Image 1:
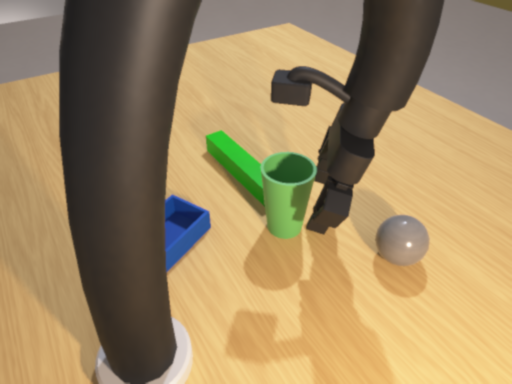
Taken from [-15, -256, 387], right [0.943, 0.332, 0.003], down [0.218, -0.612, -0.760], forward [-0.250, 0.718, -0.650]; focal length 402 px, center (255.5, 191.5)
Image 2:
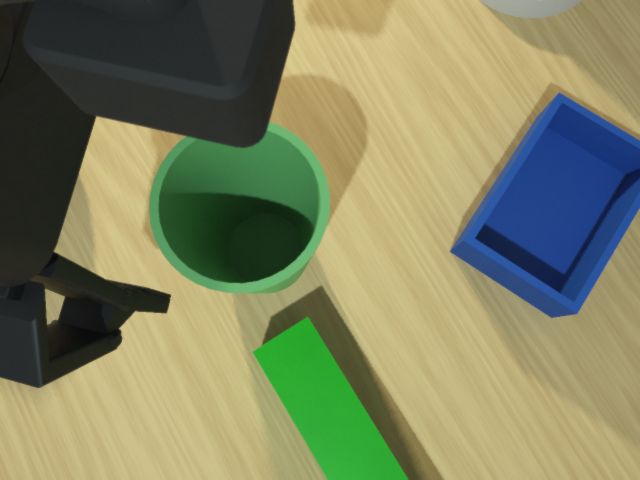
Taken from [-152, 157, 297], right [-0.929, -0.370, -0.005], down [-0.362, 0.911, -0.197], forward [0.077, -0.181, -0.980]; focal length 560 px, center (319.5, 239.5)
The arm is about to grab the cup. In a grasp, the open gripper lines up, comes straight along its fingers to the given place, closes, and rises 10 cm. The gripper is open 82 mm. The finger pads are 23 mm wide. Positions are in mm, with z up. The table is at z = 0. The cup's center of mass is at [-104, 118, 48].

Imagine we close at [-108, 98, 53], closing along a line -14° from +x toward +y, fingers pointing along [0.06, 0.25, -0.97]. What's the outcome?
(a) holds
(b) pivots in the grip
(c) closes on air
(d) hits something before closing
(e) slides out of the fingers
a
